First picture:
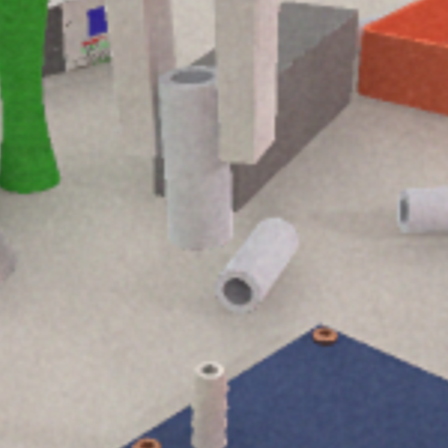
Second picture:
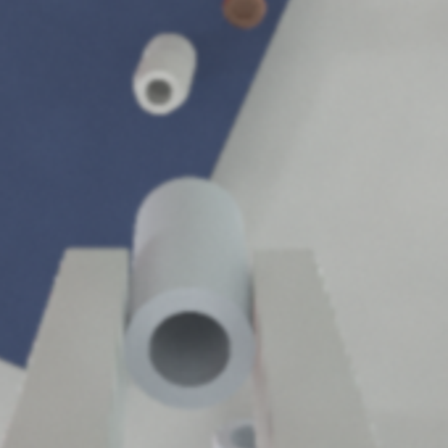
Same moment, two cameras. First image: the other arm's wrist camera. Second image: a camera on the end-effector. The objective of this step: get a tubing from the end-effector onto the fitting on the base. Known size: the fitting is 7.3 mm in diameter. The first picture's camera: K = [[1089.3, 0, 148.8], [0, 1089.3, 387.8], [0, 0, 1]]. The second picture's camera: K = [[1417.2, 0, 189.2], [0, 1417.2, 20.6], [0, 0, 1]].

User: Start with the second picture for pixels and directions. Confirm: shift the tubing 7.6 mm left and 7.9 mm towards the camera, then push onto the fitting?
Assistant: Not yet. Tilt the tubing's rear end 4° left, pivoting on its leading end. Then make that move, and push it straight on.
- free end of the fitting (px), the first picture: [210, 370]
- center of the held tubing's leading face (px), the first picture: [201, 236]
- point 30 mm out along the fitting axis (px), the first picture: [212, 231]
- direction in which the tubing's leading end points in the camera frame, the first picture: [0.08, 0.84, 0.54]
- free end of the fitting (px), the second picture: [158, 92]
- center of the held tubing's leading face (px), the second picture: [189, 228]
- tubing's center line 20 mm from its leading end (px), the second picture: [189, 300]
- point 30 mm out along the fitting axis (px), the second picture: [134, 166]
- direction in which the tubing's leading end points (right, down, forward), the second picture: [0.00, -0.22, 0.98]
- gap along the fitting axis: 23.4 mm
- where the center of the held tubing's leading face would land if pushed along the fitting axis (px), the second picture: [201, 163]
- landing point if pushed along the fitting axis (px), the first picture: [200, 340]
